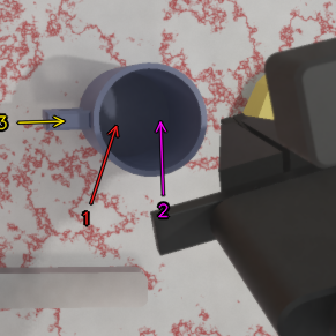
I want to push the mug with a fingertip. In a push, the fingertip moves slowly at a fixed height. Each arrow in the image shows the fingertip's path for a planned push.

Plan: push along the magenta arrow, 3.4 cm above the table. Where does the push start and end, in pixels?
From (163, 194) to (160, 122)

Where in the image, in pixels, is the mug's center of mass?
(125, 116)

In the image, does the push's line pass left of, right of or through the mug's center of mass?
Right of it

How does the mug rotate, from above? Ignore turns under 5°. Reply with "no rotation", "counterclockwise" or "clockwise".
counterclockwise
